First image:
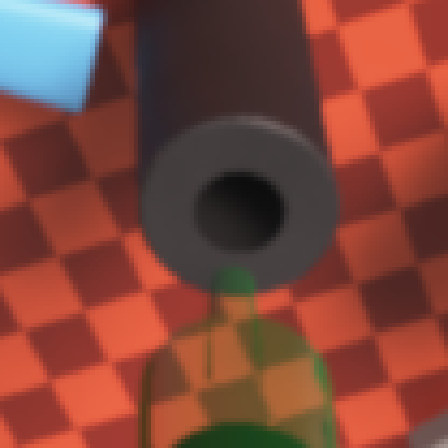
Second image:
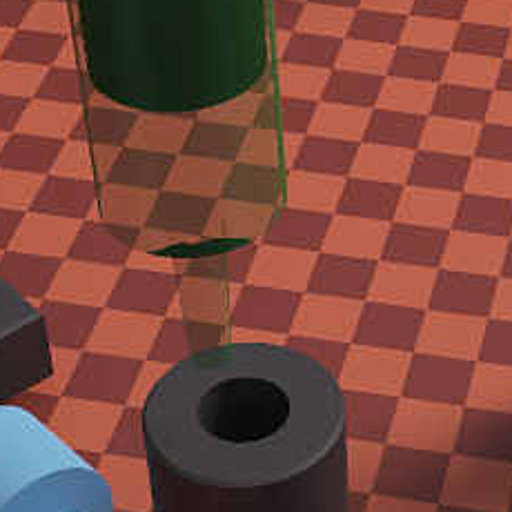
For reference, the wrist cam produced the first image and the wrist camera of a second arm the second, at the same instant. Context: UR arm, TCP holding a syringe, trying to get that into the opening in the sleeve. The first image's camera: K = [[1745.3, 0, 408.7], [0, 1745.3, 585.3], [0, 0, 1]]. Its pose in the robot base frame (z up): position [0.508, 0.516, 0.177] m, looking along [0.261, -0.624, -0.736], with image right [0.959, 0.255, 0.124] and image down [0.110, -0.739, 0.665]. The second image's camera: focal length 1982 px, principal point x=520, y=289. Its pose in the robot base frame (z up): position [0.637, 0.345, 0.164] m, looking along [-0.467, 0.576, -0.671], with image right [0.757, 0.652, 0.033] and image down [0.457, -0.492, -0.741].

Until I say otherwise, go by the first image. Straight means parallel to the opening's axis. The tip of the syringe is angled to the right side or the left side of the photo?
It is angled to the right side.

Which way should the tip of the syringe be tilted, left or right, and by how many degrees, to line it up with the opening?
Left, 2 degrees

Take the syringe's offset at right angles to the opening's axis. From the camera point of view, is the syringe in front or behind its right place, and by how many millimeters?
Behind, 3 mm

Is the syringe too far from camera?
Yes

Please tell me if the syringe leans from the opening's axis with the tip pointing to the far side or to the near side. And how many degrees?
Far side, 1 deg

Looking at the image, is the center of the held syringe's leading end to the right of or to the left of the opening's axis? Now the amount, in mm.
Left, 1 mm

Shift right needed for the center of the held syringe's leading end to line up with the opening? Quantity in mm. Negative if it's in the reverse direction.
1
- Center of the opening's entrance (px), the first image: x=239, y=212
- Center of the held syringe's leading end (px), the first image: x=232, y=285
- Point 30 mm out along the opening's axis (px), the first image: x=258, y=393
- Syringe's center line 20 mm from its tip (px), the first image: x=236, y=406
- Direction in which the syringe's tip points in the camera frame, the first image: [-0.09, -0.65, 0.76]
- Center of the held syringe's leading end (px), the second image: x=211, y=355
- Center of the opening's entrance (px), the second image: x=243, y=409
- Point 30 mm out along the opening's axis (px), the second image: x=222, y=168
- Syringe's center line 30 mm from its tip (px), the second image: x=181, y=89
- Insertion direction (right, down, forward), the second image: [-0.03, 0.74, 0.67]
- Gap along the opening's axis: 9 mm
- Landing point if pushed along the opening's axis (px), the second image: x=217, y=421
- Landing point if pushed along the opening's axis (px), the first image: x=227, y=236
